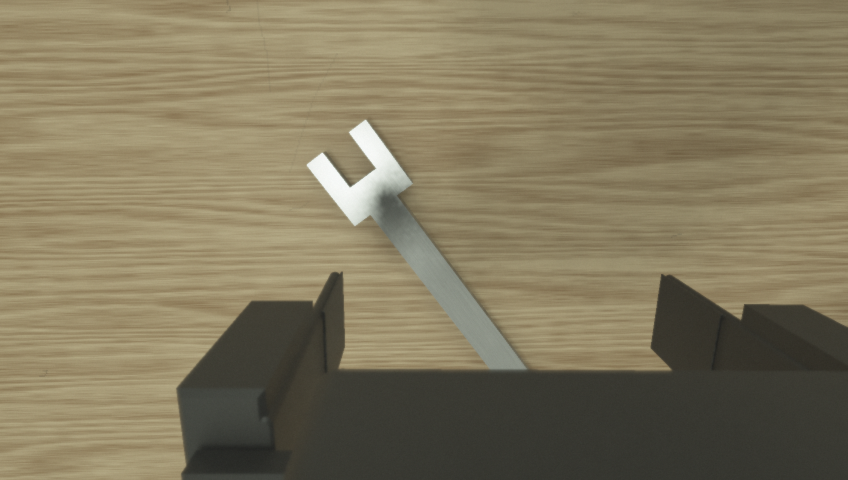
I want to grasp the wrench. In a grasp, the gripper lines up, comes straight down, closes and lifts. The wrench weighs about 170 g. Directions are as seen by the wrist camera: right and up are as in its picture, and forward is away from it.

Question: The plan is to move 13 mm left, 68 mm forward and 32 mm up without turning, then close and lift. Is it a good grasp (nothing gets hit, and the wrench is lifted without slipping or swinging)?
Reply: No.

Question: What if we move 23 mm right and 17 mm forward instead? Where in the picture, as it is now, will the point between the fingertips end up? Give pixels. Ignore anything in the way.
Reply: [562, 303]

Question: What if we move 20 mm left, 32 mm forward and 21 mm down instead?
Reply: [432, 356]

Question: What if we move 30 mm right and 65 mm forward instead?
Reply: [547, 288]

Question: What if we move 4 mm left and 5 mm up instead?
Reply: [486, 292]

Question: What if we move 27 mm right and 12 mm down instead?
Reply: [593, 350]

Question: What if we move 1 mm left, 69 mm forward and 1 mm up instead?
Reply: [474, 284]

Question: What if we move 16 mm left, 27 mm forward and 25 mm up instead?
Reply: [442, 228]

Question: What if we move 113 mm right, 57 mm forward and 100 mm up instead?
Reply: [753, 48]
